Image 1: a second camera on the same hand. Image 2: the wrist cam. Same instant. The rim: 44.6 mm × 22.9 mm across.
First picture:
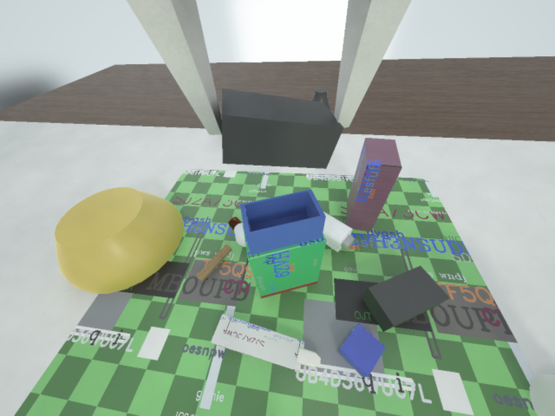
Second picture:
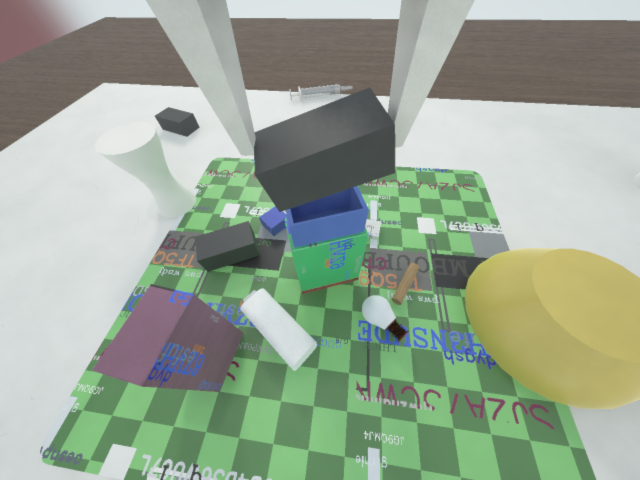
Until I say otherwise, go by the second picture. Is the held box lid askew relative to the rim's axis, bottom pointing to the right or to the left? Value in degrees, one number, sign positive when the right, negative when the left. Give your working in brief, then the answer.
Bottom at (329, 172)
20 mm back along its center line: (316, 130)
If it were straight, that would be at (329, 127)
The difference has a component of 13.1 px to the left
At about 2.79 px/mm, that's 13.1 / 2.79 = 4.7 mm
Its tail end leans asin(4.7 / 20) = 14° that way, so its bottom points to the right
Answer: 14
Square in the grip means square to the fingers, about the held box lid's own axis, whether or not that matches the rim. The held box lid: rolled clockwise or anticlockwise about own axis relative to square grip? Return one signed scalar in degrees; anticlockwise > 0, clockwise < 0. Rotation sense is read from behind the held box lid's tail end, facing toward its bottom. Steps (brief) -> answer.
Across its bottom, its midline runs from (277, 190) to (384, 153)
Square in the fingers, that would run from (277, 184) to (386, 158)
So it's rolled about 9° anticlockwise
Answer: 9
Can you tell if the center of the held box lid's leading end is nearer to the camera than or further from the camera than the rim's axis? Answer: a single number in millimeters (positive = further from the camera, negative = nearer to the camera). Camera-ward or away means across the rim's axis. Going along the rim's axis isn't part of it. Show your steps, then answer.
The second picture: bottom at (329, 172), rim at (324, 202)
The first picture: bottom at (273, 150), rim at (281, 210)
Let g be the gap along the axis, d the offset away from the second picture's camera, and s the offset to the right in the second picture
s ≈ 2.6 mm
In the second picture it looks 12.7 mm out along the axis: 0.68 g + 0.73 d - 0.01 s = 12.7
In the first picture it looks 29.5 mm out along the axis: 0.66 g - 0.75 d + 0.04 s = 29.5
Solving: g = 31.3 mm, d = -11.7 mm
Answer: -11.7
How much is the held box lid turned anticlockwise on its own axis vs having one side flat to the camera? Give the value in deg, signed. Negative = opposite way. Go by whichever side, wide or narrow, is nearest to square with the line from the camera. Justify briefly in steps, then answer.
Across its bottom, its midline runs from (277, 190) to (384, 153)
Square to the camera, that would run from (277, 190) to (384, 153)
So it's rolled about 0°
Answer: 0
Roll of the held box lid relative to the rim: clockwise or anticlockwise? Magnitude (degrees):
4° clockwise
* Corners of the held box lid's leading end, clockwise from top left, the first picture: (222, 133), (310, 140), (326, 169), (222, 164)
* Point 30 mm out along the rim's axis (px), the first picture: (278, 167)
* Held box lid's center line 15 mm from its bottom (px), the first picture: (278, 120)
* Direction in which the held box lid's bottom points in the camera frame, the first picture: [-0.18, 0.68, 0.71]
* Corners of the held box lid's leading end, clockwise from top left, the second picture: (275, 171), (374, 135), (395, 173), (279, 212)
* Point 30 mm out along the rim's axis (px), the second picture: (323, 157)
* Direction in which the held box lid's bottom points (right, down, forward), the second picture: [0.27, 0.51, 0.81]
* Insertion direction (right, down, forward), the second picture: [0.04, 0.56, 0.83]
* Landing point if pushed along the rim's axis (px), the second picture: (329, 218)
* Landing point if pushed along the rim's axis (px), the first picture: (276, 195)
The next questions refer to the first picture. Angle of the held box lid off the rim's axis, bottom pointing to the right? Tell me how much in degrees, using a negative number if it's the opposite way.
-14
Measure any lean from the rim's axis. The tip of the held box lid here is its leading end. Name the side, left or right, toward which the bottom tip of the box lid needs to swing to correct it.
right
